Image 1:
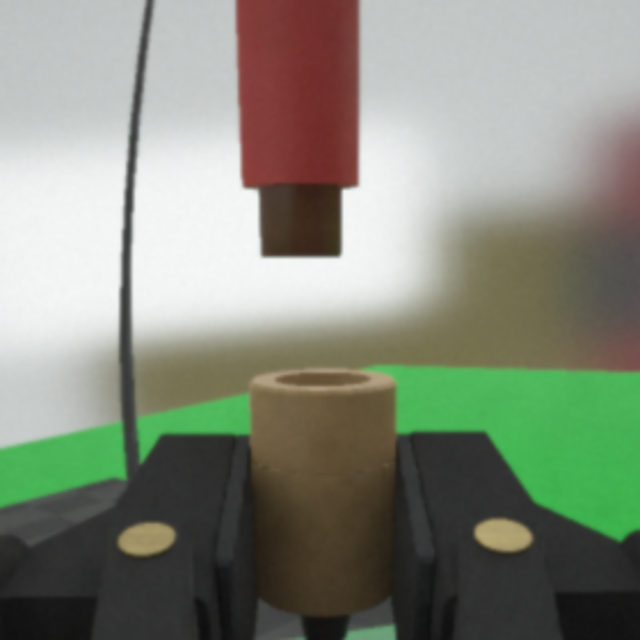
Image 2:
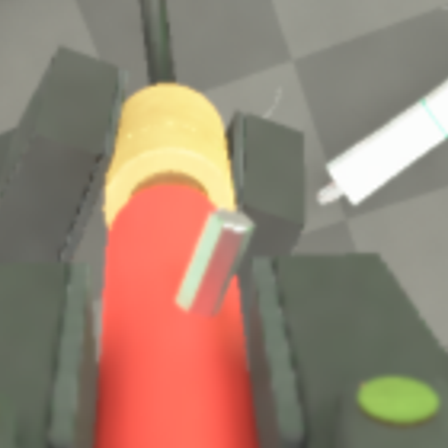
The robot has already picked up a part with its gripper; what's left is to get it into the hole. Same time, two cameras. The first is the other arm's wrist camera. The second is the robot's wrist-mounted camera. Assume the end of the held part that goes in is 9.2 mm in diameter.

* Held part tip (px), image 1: [301, 258]
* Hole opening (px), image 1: [322, 378]
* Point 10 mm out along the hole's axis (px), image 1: [321, 283]
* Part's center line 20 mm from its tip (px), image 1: [298, 59]
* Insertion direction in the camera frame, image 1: [0.01, 0.97, 0.24]
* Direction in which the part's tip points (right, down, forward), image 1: [0.01, 0.97, 0.24]
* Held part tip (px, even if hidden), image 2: [168, 212]
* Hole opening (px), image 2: [169, 210]
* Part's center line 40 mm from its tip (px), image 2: [175, 419]
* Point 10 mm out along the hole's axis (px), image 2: [170, 246]
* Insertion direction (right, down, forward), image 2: [-0.01, -0.50, 0.87]
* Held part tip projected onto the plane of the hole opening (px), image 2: [166, 168]
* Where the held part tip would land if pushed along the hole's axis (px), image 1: [303, 372]

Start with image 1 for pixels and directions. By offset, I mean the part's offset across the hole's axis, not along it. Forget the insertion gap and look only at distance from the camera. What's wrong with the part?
Too far from the camera.

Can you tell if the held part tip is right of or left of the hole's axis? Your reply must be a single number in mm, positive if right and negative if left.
-2.2

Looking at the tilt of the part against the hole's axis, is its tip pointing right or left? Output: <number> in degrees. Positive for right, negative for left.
0
